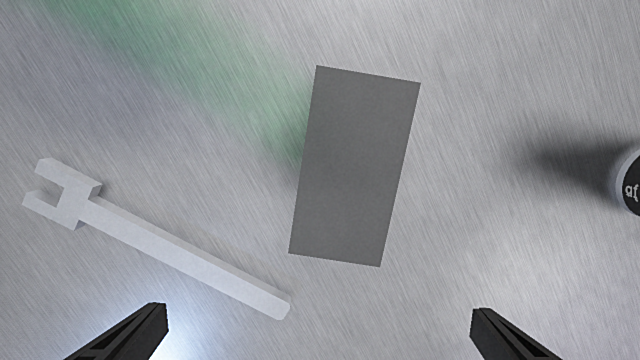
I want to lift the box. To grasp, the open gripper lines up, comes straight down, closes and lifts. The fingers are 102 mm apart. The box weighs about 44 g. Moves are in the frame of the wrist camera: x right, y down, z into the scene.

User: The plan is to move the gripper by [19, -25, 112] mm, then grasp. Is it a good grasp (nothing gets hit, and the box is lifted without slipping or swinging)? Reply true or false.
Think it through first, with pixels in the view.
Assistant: Open fingertips: [274, 209] and [420, 212]
Their height above the table: 5 mm
Way in: clear.
The fingers overlap it by 20 mm from their tips.
Width at the pads: 62 mm
Once gripped, the pads press on it about 5° from head-on.
Weight: about 44 g
Center of mass: [348, 169], 31 mm horizontally from the middle of where it's gripped
The pads can hold that.
Answer: true
